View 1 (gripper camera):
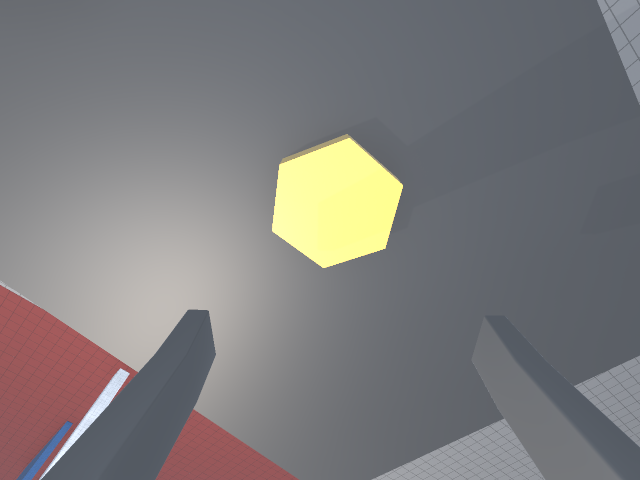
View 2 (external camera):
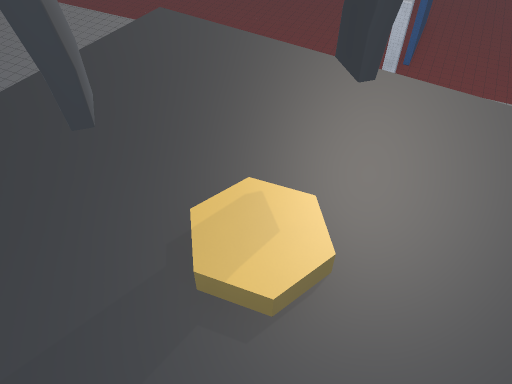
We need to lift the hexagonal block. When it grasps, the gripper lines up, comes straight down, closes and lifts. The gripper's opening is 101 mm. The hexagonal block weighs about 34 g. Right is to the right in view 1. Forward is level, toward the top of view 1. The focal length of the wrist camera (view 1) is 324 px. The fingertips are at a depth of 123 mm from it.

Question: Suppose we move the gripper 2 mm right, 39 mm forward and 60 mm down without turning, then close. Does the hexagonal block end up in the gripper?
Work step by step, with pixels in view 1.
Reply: Open fingertips: (242, 188) and (446, 191)
Their height above the table: 4 mm
Way in: clear.
The fingers overlap it by 10 mm from their tips.
Width at the pads: 59 mm
Once gripped, the pads press on it head-on.
Weight: about 34 g
Center of mass: (334, 204), 7 mm horizontally from the middle of where it's gripped
The pads can hold that.
Answer: Yes.

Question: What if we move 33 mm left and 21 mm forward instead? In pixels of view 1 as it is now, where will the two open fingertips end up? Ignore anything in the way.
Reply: (109, 286) and (395, 291)

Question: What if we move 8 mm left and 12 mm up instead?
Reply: (179, 358) and (470, 364)

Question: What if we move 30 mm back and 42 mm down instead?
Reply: (244, 322) and (432, 325)

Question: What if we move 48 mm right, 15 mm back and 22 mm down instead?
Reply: (335, 326) and (555, 331)

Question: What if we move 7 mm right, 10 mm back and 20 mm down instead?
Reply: (244, 321) and (468, 325)

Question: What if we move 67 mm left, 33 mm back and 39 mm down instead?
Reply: (119, 329) and (307, 333)

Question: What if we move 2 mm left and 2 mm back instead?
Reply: (209, 338) and (471, 343)
